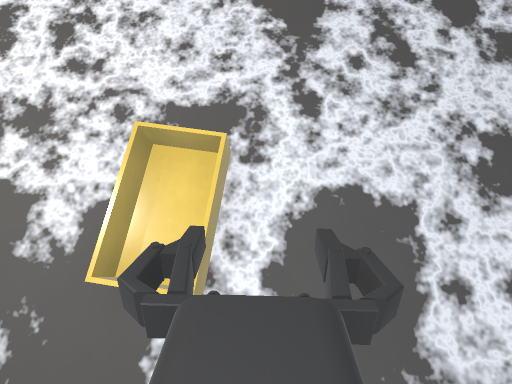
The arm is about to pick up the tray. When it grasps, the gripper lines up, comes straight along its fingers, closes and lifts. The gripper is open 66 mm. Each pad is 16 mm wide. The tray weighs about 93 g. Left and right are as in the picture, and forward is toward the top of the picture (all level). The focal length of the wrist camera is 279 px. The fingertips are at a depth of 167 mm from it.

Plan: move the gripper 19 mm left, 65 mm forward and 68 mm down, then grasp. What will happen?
It's held firmly, and lifts cleanly.
